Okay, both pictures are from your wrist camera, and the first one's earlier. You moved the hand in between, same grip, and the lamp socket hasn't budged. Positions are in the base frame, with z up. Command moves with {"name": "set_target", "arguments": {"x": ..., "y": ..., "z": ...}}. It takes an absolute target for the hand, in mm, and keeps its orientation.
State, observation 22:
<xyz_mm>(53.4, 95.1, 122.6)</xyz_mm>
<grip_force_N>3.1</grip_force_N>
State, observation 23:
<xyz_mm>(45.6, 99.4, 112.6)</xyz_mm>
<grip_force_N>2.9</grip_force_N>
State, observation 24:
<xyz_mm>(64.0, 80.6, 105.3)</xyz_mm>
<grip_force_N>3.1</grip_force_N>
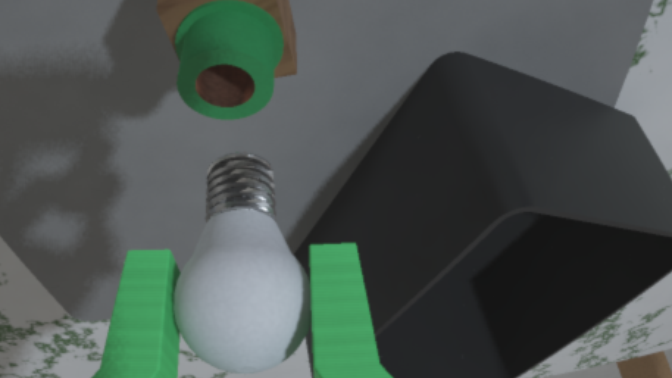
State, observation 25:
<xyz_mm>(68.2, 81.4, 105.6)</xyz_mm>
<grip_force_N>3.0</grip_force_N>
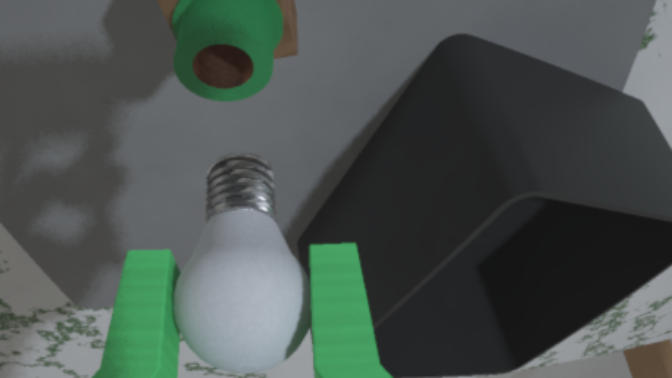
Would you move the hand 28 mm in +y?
{"name": "set_target", "arguments": {"x": 68.2, "y": 109.4, "z": 105.6}}
